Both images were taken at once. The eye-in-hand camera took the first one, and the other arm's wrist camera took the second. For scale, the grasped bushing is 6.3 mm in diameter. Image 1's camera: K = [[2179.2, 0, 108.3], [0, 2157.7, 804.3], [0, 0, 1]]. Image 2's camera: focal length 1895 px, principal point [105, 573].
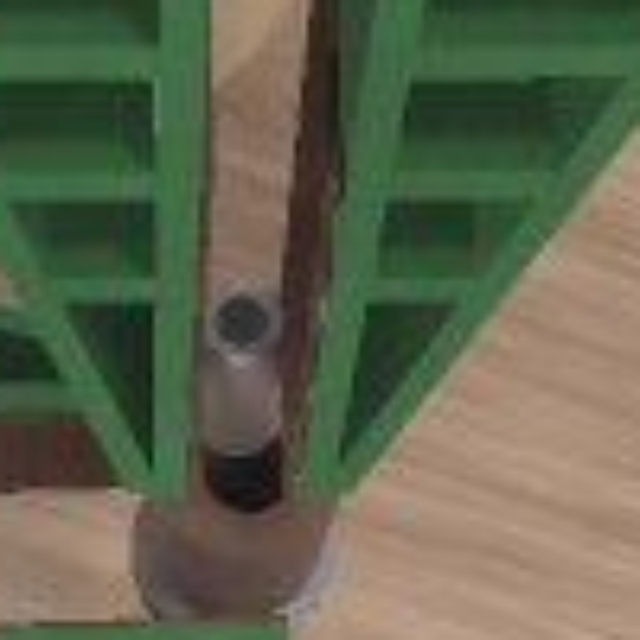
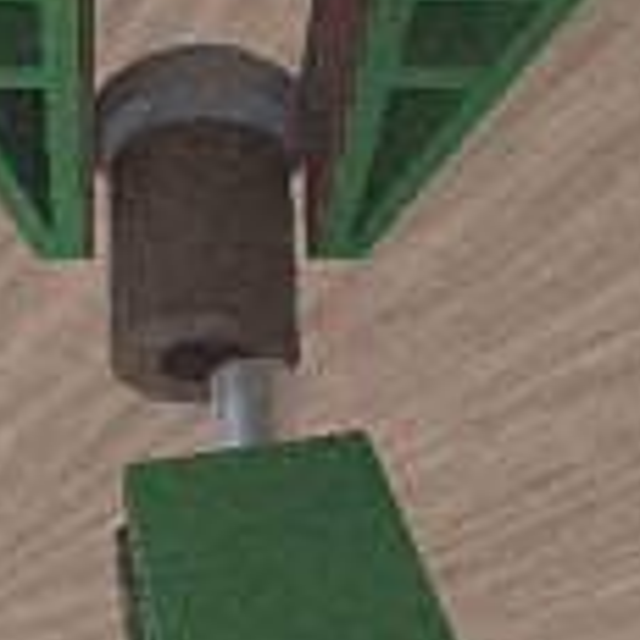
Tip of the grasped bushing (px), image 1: [237, 418]
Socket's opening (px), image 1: [249, 469]
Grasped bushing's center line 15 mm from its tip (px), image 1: [240, 336]
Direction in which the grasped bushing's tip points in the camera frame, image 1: [0.04, 0.22, 0.98]
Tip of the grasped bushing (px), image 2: [250, 378]
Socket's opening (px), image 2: [204, 361]
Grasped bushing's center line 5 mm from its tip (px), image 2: [254, 435]
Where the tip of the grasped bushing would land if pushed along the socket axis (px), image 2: [249, 356]
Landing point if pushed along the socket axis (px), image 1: [235, 427]
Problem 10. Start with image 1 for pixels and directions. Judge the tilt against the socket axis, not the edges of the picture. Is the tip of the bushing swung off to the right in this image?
Yes.
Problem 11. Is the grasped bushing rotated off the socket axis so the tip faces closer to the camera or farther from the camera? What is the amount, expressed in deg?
Closer, 1°
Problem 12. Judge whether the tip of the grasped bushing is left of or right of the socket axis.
Left
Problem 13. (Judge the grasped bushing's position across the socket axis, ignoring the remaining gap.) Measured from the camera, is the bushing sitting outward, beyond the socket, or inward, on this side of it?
Outward
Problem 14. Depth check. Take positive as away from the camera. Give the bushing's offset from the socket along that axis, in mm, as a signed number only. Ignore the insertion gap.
+3.2
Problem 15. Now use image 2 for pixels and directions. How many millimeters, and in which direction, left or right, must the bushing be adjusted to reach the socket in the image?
3.5 mm, left
